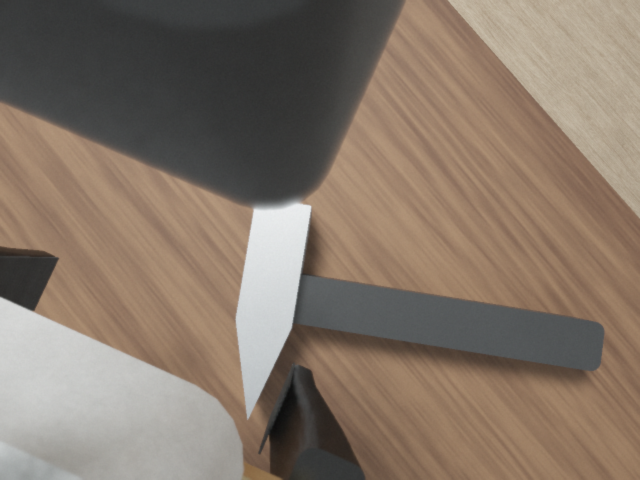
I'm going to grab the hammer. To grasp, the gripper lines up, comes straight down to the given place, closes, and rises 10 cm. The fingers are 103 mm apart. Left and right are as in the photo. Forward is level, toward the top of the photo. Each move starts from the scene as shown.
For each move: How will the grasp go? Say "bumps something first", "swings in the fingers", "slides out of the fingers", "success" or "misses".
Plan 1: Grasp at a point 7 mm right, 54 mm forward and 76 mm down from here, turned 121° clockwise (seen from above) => slides out of the fingers
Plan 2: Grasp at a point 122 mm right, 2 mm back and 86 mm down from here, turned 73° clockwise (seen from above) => swings in the fingers
